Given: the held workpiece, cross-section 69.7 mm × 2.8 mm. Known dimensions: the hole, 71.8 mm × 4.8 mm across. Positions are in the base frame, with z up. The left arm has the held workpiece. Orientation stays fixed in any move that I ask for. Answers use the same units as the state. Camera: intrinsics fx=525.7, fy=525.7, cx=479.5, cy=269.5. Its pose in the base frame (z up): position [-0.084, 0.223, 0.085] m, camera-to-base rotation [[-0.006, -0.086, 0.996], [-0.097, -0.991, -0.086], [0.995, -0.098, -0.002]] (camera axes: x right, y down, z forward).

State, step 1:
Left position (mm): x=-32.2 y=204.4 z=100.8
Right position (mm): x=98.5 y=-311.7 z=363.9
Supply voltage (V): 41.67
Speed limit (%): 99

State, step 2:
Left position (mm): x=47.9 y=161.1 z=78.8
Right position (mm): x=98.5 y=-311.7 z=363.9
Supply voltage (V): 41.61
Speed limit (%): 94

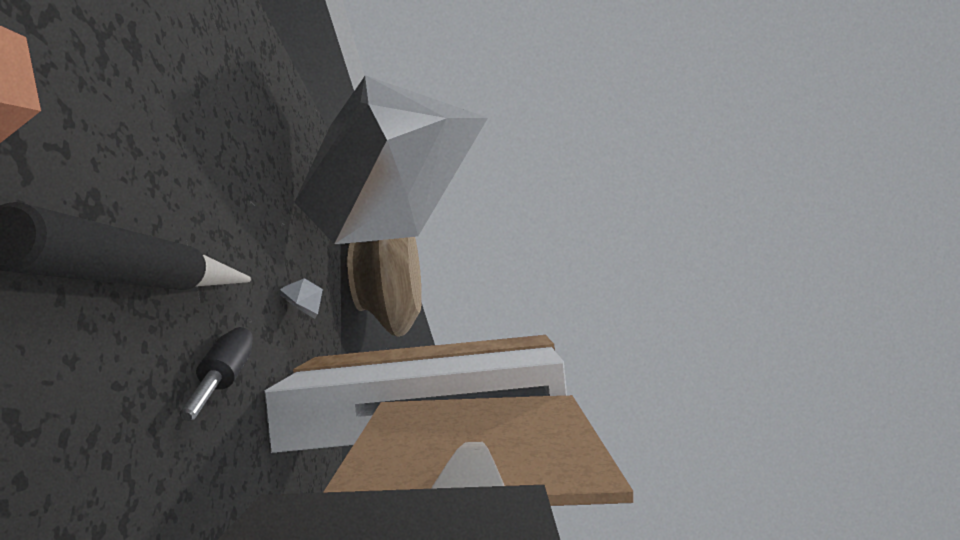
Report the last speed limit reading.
94%
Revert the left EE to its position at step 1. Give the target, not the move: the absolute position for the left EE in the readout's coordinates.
x=-32.2 y=204.4 z=100.8
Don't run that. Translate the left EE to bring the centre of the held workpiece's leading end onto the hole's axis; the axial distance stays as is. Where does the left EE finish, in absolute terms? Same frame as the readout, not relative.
x=48.0 y=161.9 z=69.8
